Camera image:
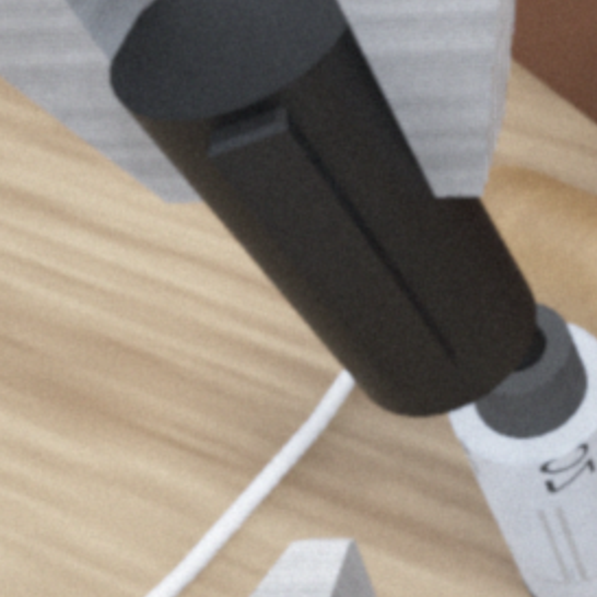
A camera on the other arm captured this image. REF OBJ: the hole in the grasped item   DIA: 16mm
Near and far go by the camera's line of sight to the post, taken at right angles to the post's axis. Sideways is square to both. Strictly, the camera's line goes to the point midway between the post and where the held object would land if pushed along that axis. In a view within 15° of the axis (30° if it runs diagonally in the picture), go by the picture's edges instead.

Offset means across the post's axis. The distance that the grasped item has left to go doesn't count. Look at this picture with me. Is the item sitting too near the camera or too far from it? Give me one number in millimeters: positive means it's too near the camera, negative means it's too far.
+13.1 mm
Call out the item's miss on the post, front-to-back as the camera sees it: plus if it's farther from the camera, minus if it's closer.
-13.1 mm
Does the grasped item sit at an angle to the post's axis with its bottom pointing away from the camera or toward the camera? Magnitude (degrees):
toward, 5°
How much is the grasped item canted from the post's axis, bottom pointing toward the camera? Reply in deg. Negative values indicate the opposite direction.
5
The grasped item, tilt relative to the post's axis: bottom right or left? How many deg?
right, 8°
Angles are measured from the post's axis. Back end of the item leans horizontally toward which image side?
Left
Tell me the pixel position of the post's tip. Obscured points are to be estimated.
(506, 316)
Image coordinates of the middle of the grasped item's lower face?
(446, 335)
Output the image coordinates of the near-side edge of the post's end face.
(512, 330)
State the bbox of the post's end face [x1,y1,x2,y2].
[487, 301, 525, 332]
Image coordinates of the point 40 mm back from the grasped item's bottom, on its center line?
(261, 66)
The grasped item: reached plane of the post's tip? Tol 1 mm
no
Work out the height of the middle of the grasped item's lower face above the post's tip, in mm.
19.3 mm
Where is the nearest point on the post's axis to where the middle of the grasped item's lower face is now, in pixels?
(473, 223)
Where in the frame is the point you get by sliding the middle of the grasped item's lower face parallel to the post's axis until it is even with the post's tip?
(484, 423)
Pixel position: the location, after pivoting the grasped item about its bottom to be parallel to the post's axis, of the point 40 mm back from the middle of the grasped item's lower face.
(333, 66)
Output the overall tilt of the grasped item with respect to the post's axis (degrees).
9°
